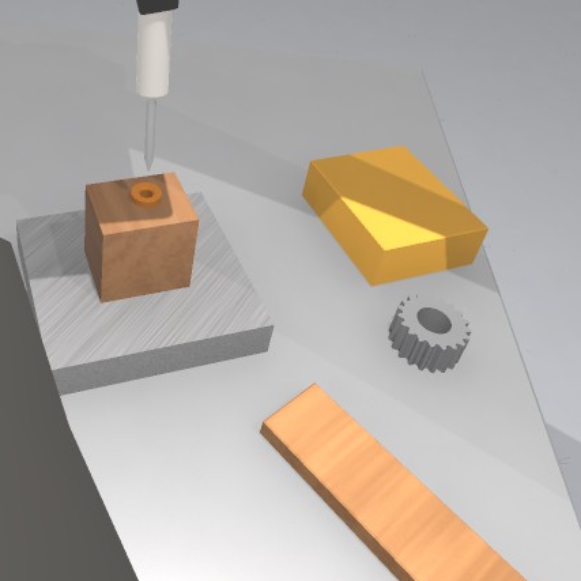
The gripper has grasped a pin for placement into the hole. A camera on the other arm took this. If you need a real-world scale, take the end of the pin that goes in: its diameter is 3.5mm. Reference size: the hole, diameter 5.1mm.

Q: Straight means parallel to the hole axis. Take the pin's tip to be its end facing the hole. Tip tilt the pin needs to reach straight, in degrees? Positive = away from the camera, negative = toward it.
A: +10°
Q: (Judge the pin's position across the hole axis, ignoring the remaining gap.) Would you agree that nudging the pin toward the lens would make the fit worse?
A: Yes
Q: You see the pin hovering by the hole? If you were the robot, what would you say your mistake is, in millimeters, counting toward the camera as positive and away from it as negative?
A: +3 mm
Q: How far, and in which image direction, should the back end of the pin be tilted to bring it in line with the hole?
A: 2° to the right
